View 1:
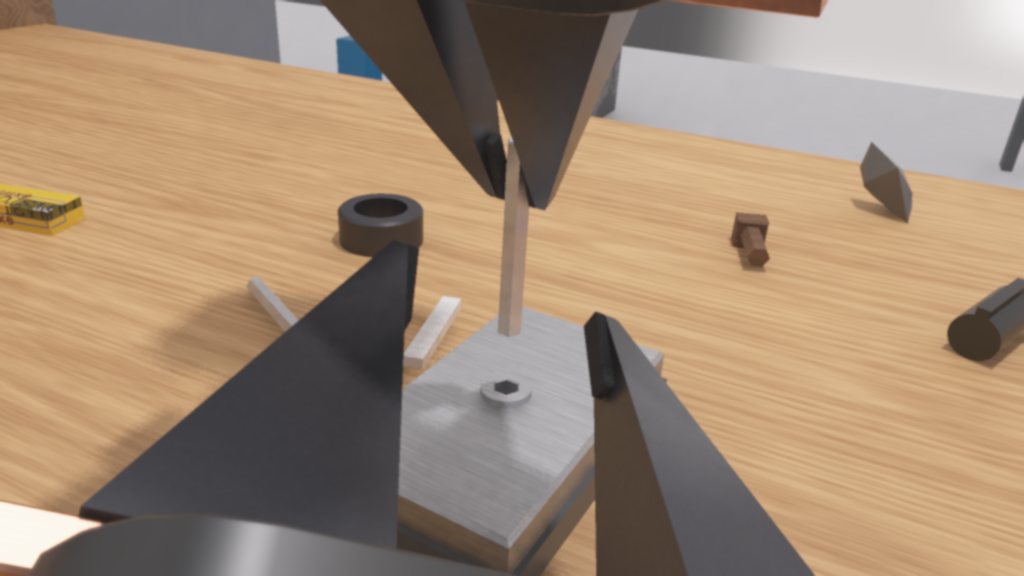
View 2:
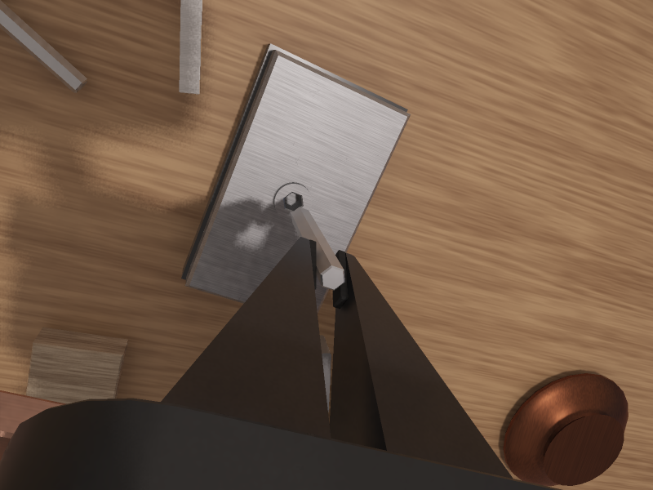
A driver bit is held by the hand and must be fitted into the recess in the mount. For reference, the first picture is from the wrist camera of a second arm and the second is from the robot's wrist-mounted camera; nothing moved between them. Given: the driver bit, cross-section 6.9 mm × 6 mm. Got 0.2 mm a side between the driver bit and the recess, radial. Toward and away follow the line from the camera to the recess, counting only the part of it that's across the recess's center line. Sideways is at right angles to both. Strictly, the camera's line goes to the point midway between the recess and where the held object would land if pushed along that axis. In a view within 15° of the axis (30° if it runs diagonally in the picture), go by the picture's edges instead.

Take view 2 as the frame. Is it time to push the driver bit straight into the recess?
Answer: Yes. It's lined up and straight, so guide it straight in.
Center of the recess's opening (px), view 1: x=506, y=386
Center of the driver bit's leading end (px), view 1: x=509, y=331
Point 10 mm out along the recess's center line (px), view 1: x=507, y=355
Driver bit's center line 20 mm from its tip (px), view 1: x=513, y=263
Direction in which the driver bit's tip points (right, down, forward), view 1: [-0.06, 0.88, 0.46]
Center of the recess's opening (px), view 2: x=293, y=202
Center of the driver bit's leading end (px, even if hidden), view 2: x=300, y=216
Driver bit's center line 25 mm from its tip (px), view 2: x=313, y=241
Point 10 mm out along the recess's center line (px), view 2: x=297, y=209
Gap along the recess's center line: 17.6 mm
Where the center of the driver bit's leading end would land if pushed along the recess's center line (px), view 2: x=293, y=202
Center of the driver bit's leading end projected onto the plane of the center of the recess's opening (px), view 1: x=506, y=386
